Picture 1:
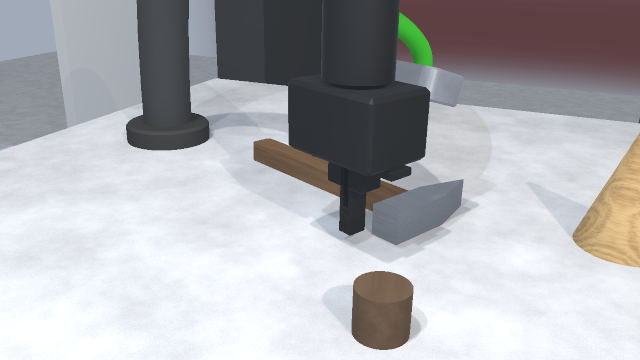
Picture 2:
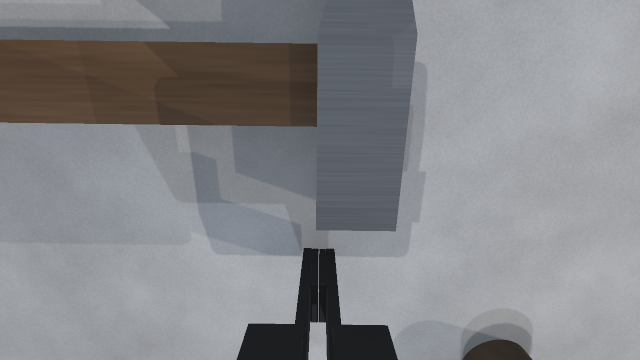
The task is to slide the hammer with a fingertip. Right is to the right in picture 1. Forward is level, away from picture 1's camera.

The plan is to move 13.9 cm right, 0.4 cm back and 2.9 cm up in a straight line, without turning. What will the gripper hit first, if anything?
The hammer
